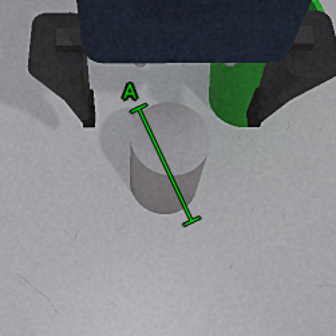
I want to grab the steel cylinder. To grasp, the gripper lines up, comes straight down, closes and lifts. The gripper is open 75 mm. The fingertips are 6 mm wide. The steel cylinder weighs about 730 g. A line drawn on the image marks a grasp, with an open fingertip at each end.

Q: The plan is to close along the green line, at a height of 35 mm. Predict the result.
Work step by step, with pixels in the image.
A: Open fingertips: [138, 108] and [191, 221]
Way in: clear.
The fingers overlap it by 31 mm from their tips.
Width at the pads: 42 mm
Once gripped, the pads press on it head-on.
Weight: about 730 g
Center of mass: [166, 161], 2 mm horizontally from the middle of where it's gripped
The pads can hold that.
Answer: It's held firmly, and lifts cleanly.
